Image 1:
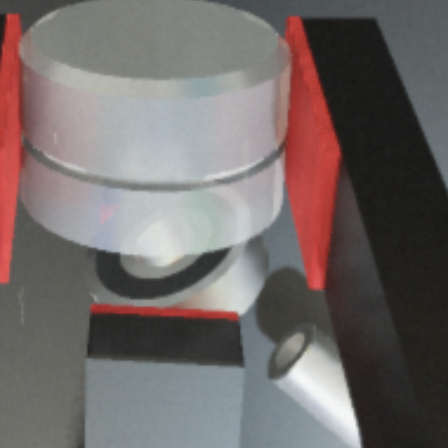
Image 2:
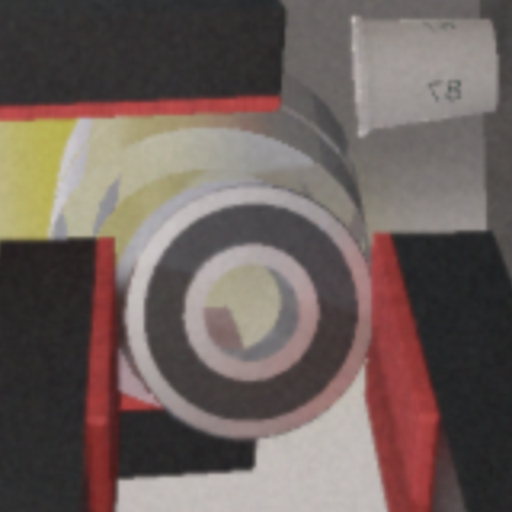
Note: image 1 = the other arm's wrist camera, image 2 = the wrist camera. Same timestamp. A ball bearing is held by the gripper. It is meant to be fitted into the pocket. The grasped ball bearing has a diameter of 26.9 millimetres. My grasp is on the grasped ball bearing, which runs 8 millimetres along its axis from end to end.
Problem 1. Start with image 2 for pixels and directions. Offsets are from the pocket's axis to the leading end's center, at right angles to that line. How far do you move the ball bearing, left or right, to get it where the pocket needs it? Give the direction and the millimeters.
3 mm left

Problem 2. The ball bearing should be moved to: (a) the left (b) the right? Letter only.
a

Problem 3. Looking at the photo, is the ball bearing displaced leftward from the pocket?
No

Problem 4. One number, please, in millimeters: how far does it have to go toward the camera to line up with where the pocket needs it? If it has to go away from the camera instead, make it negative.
-2 mm

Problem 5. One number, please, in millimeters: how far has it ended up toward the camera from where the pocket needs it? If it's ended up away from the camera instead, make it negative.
+2 mm

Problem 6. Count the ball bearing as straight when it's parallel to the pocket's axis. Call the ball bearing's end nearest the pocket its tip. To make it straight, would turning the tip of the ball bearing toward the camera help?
Yes

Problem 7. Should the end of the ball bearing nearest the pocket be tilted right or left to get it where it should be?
right
